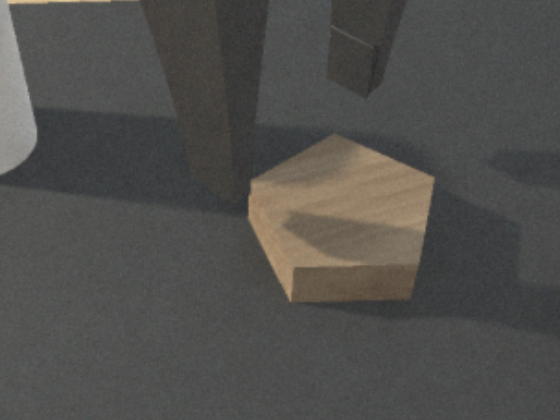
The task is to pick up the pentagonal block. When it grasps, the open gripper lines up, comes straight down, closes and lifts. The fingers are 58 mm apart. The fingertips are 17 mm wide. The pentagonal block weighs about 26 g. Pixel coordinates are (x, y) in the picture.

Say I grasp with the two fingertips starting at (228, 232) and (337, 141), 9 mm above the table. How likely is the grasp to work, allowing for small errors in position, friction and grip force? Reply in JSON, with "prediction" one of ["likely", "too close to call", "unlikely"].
{"prediction": "likely"}
